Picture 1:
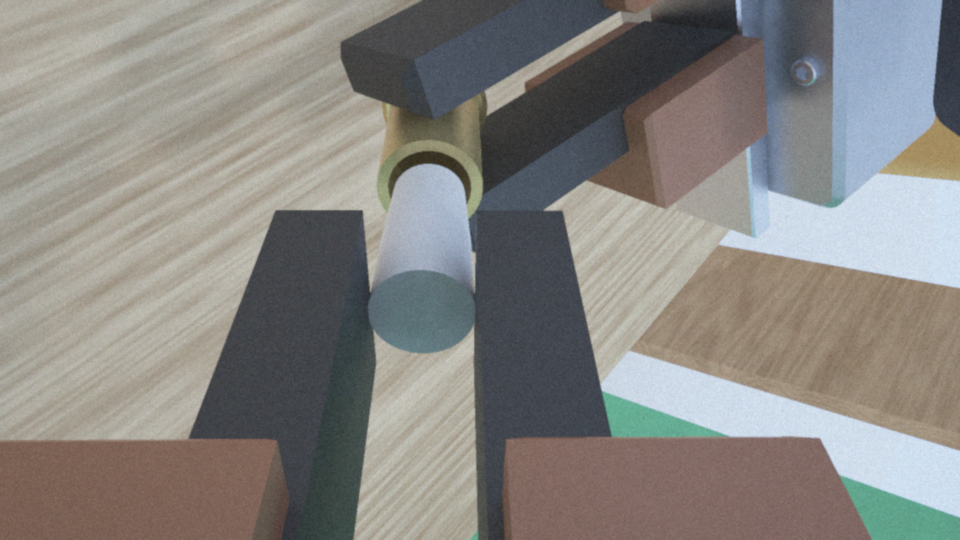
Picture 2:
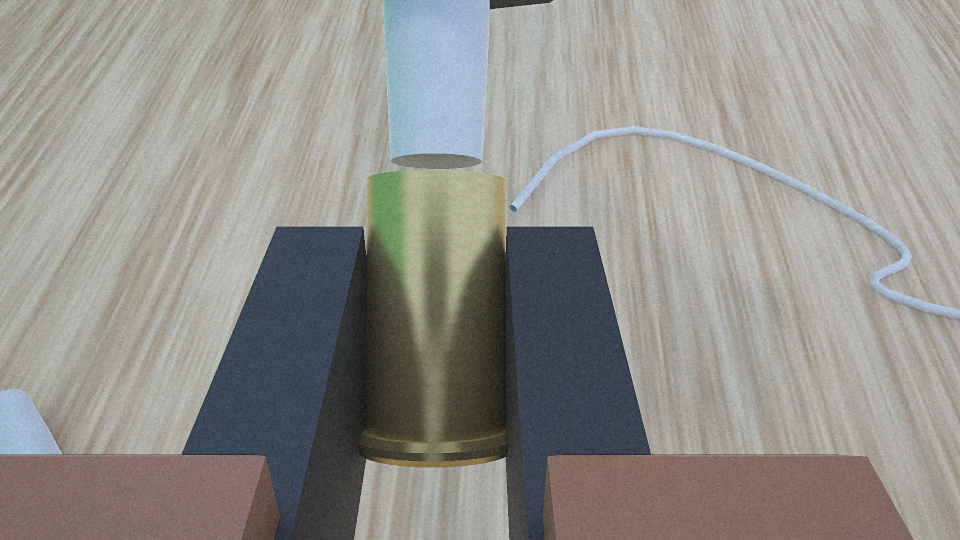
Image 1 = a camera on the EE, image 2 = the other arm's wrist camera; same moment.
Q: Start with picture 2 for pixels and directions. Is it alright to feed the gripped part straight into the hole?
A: Yes. It's lined up and straight, so slide it straight in.
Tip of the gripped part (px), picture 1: [429, 195]
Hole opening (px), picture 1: [429, 188]
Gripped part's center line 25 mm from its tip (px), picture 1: [422, 313]
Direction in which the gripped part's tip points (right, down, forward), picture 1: [-0.02, -0.59, 0.81]
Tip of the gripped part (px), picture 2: [436, 161]
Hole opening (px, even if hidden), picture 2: [436, 180]
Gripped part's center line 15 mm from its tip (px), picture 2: [436, 22]
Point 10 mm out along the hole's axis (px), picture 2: [436, 87]
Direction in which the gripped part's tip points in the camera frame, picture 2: [0.00, 1.00, -0.03]
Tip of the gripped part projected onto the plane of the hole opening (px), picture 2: [436, 180]
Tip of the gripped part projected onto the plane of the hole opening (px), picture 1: [429, 188]
